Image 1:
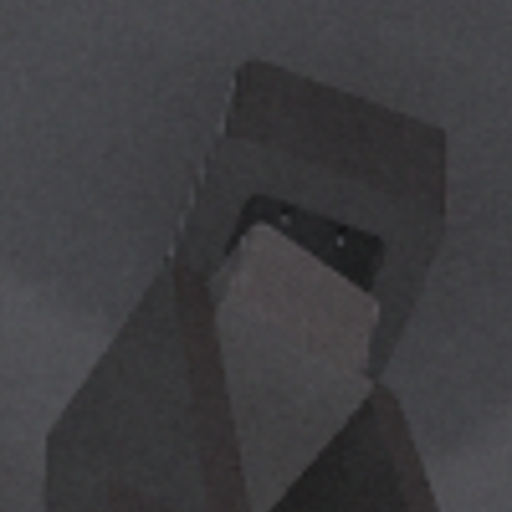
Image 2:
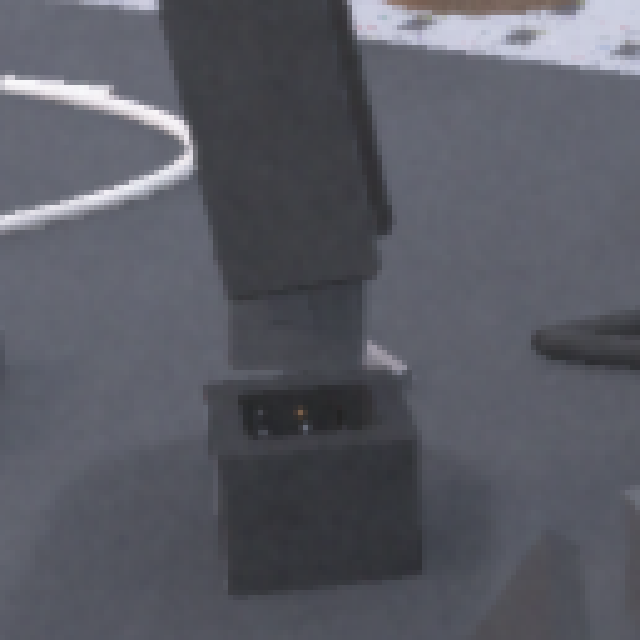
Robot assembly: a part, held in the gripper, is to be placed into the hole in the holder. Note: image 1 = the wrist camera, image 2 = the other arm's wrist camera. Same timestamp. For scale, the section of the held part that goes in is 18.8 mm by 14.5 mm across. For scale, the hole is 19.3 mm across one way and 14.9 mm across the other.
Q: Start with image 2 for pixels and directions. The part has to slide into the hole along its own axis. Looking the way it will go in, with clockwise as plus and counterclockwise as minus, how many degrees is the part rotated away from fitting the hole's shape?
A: +14°
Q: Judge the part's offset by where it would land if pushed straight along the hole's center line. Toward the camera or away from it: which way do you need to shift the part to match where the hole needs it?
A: Away
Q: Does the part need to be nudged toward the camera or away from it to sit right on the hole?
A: Away from it
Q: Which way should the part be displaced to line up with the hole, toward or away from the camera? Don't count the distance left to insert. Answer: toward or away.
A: away
